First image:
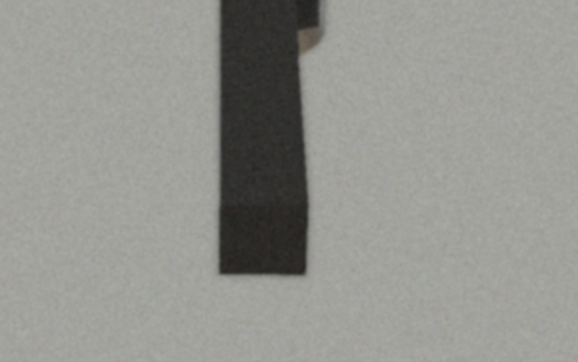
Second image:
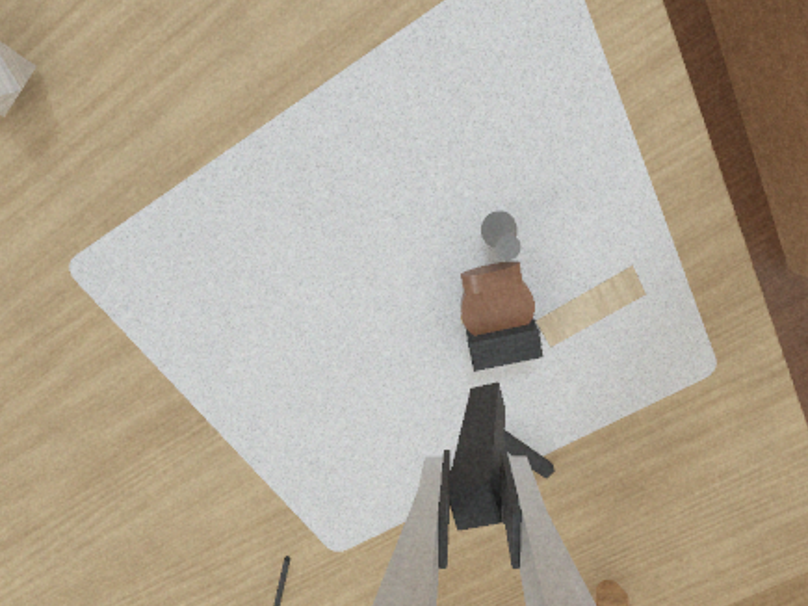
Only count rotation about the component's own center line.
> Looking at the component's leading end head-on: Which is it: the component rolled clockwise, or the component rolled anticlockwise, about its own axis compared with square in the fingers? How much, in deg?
clockwise, 15°
